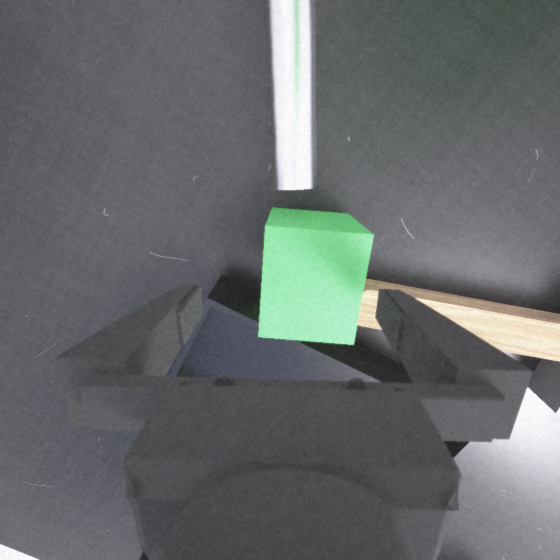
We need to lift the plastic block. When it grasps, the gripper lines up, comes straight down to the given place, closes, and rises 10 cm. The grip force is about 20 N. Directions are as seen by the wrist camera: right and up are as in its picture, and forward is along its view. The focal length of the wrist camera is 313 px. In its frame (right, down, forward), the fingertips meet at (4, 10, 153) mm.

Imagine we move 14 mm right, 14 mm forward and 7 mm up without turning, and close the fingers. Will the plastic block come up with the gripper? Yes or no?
Yes
